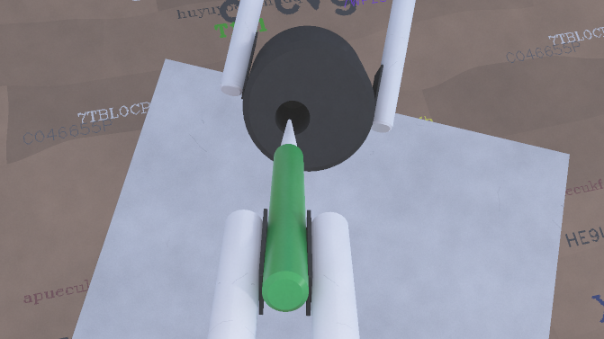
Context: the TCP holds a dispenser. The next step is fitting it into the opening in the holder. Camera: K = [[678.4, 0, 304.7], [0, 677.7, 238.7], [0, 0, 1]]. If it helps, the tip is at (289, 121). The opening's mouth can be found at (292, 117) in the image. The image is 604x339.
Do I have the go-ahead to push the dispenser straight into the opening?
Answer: Yes. It's lined up and straight, so guide it straight in.
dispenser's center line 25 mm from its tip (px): (288, 143)
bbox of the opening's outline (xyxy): [275, 100, 309, 134]
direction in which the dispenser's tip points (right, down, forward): [-0.01, -0.42, 0.91]
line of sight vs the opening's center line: 14 degrees
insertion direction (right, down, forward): [-0.01, -0.41, 0.91]
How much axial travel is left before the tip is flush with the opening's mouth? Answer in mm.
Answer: Can't tell exactly from nearly end-on: roughly 0 to 12 mm. A side view would help.
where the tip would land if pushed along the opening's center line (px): (289, 114)
